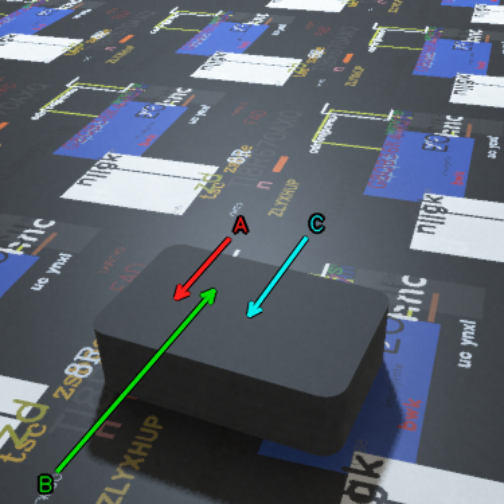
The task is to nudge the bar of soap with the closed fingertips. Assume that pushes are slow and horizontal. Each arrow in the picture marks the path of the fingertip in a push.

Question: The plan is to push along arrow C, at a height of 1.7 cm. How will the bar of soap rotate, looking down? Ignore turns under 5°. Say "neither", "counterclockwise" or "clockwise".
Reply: neither
